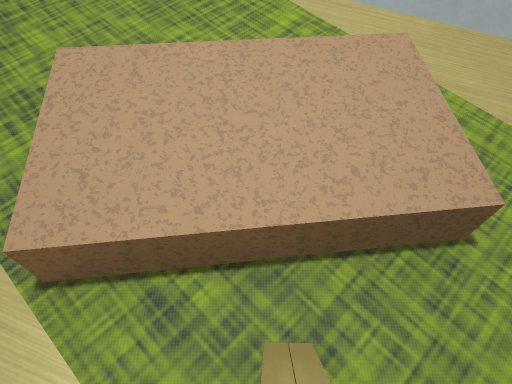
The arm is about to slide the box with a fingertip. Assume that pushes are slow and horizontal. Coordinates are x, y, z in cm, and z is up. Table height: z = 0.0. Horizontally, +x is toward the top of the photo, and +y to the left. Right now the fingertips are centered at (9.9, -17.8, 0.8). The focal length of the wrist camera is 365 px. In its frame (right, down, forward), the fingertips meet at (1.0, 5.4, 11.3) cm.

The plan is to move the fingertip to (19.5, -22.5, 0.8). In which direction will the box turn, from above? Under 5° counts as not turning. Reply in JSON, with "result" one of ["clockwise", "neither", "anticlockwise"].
{"result": "anticlockwise"}
